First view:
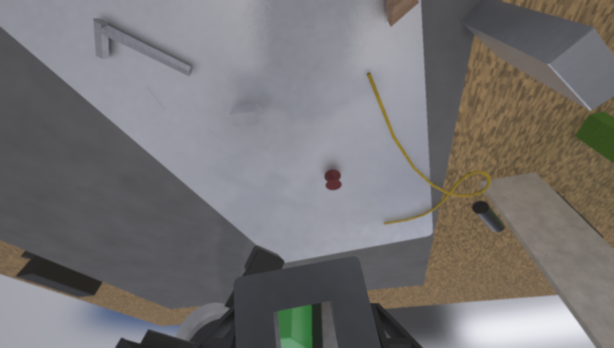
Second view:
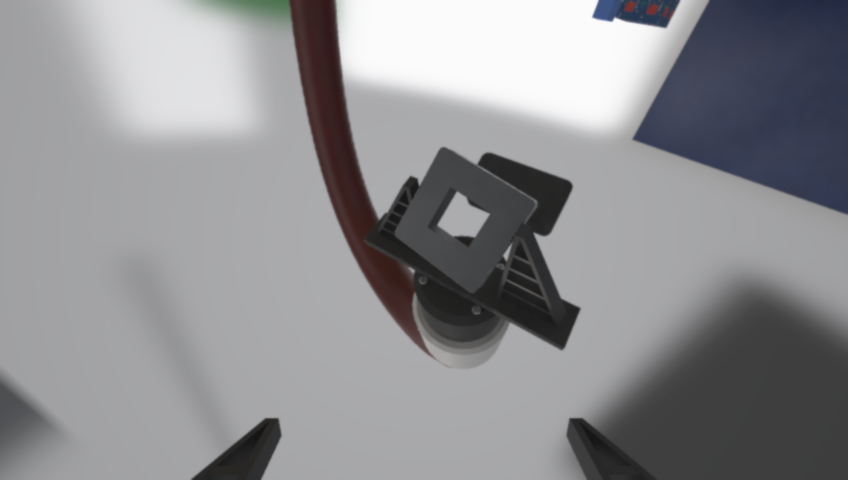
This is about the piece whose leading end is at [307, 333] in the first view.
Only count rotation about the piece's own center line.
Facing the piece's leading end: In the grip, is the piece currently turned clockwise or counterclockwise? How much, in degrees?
Clockwise, 10°
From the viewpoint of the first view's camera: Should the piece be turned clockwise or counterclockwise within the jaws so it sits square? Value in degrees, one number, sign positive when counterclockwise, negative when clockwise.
-10
